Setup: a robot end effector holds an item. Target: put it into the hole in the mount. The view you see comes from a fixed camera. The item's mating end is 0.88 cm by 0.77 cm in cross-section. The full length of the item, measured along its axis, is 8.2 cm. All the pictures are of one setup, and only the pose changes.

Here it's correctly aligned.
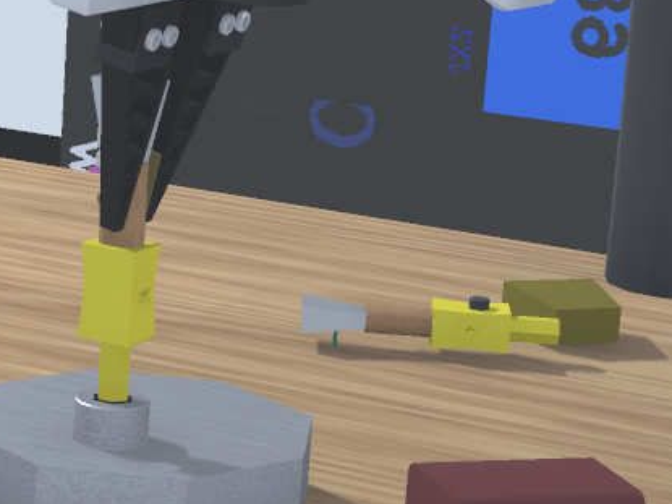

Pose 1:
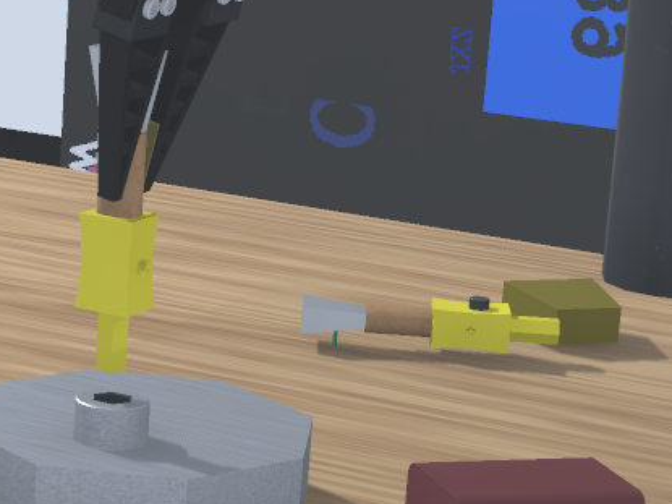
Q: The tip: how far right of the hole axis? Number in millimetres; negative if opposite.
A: -0.9
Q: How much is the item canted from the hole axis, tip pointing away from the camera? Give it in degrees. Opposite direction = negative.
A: 0

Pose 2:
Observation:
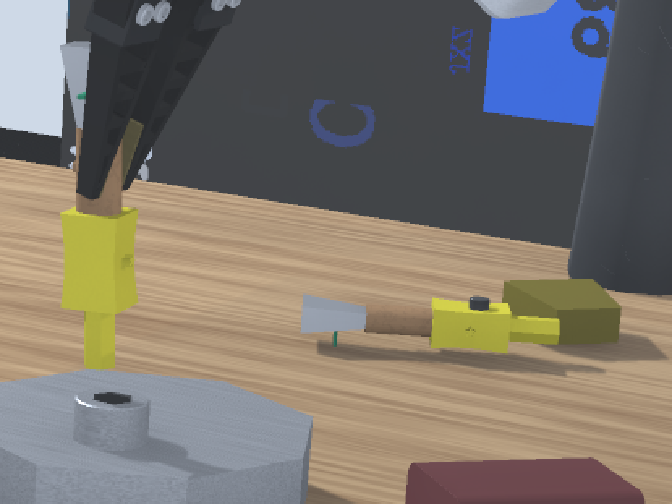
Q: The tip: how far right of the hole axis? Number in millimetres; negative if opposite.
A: -3.8

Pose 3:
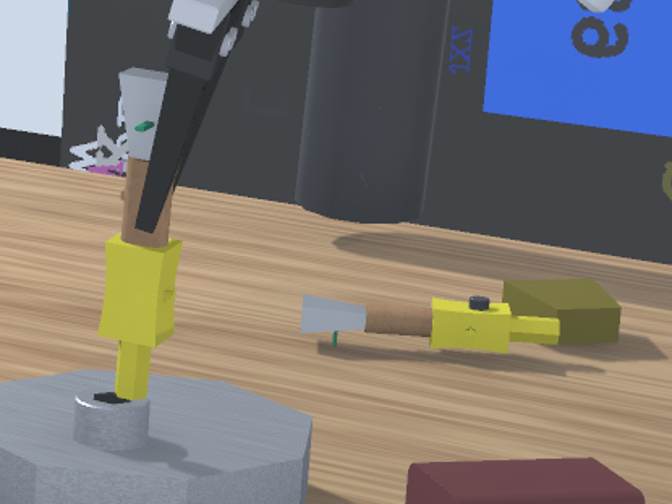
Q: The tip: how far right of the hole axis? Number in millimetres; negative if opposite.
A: +4.5
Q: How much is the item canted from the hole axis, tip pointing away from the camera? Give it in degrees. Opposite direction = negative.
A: +3

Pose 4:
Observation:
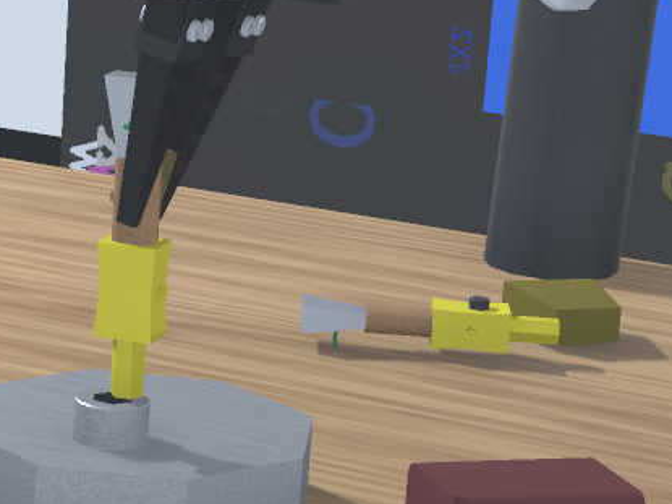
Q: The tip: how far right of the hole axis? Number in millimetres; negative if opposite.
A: +3.5
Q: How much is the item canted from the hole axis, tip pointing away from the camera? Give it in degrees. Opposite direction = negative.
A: 0

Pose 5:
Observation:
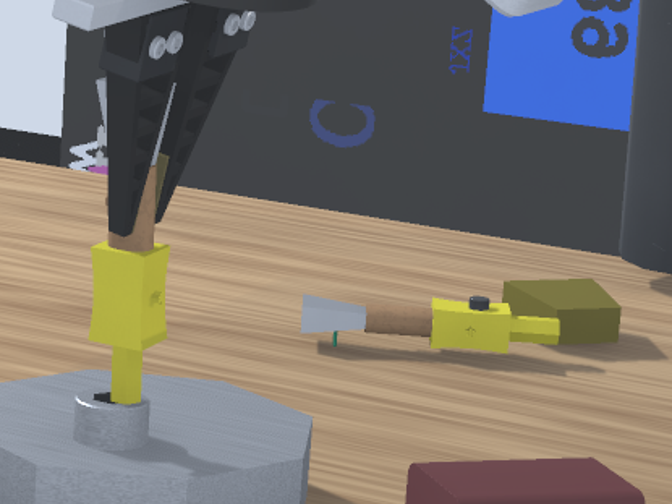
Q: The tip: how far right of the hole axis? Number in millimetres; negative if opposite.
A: +3.4
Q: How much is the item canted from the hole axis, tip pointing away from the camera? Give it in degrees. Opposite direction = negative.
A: +2

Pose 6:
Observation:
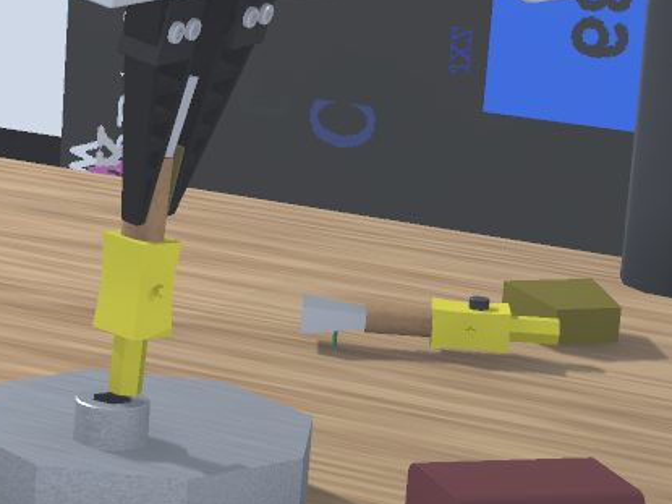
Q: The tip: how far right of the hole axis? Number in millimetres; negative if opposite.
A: +3.0
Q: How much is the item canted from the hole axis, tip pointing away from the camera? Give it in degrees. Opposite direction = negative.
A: -1

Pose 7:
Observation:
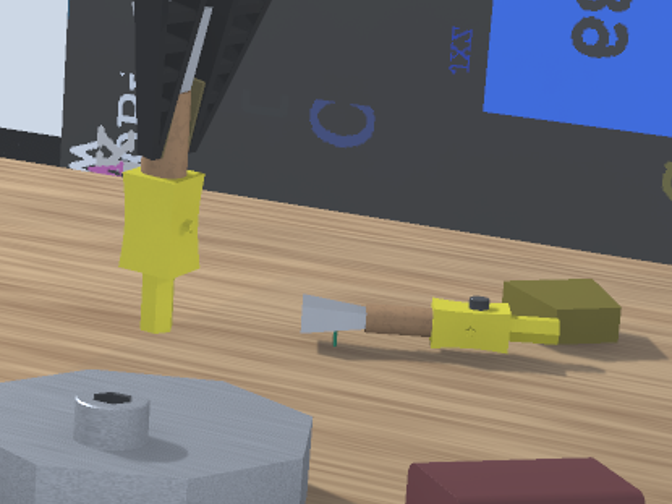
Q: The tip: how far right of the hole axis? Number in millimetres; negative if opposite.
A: +9.9
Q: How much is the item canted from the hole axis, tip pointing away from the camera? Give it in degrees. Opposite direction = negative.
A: +4
